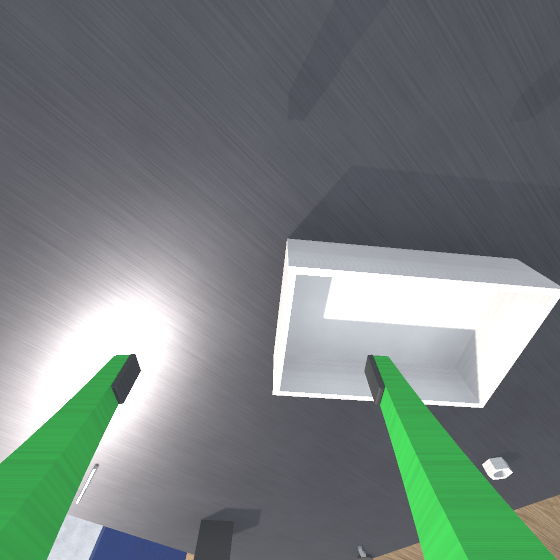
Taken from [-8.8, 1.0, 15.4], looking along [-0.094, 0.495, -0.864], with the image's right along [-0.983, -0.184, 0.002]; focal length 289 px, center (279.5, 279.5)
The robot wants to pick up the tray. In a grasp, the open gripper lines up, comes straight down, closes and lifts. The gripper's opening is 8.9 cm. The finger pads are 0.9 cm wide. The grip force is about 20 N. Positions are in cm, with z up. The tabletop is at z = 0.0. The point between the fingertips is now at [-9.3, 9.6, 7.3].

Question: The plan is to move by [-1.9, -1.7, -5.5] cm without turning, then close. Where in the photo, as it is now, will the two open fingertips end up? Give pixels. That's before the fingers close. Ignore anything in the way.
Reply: [216, 266] and [383, 267]

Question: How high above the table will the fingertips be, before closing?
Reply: 1.8 cm

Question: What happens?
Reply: A finger hits the tray on the way in.
